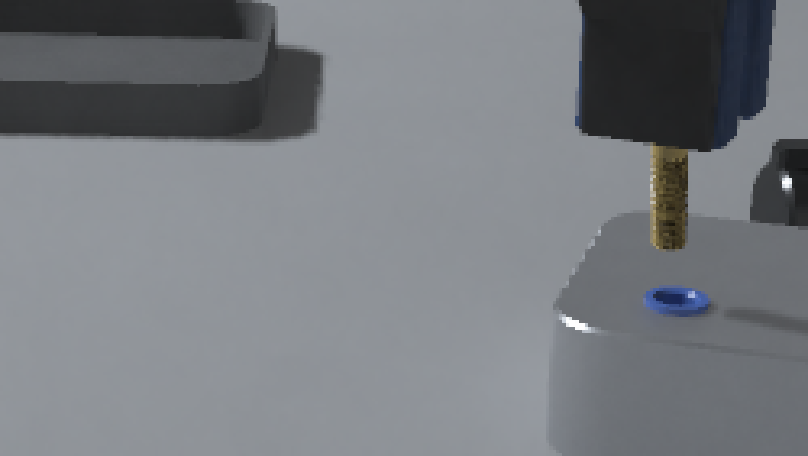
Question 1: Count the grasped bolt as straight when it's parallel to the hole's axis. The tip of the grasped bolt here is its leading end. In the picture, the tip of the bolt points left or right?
right
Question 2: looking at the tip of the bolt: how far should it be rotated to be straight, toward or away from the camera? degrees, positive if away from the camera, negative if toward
-13°
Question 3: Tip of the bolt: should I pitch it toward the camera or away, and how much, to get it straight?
Toward, 13°
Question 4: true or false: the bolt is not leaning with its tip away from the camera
false
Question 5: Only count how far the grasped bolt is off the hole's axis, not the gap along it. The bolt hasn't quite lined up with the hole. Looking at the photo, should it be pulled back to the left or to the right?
It should be pulled back to the right.
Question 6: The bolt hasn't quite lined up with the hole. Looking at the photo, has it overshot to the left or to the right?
It has overshot to the left.
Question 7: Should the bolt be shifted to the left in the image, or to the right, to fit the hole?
It should be shifted to the right.
